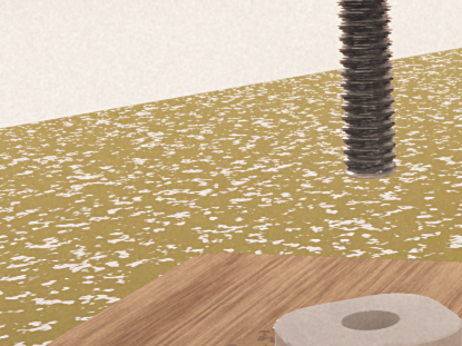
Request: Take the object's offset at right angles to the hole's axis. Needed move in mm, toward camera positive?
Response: 1 mm
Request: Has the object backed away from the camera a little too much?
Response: Yes
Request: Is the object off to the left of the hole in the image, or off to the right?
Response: It's off to the right.
